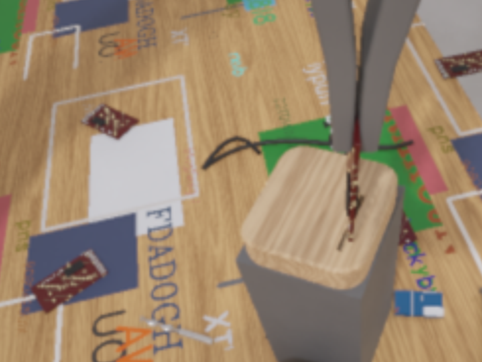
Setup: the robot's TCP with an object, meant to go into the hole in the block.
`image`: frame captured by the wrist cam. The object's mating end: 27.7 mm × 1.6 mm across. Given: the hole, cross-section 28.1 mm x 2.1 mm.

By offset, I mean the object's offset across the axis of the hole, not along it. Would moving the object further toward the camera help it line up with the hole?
No
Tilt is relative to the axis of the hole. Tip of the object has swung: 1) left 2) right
1
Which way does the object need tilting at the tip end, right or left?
Right
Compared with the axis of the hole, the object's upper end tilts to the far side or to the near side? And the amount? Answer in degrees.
2 degrees to the near side
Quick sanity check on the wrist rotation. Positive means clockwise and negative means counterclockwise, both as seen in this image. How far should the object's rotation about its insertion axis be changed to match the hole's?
22°
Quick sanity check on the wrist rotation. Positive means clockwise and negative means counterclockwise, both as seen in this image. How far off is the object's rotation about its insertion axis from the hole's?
-22°
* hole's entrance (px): [351, 220]
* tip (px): [349, 211]
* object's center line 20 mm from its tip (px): [351, 175]
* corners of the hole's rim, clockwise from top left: [360, 193], [365, 194], [341, 250], [335, 248]
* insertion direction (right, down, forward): [0.09, 0.52, 0.85]
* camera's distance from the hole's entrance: 19.0 cm
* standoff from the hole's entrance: 8.0 mm
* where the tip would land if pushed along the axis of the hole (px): [349, 224]
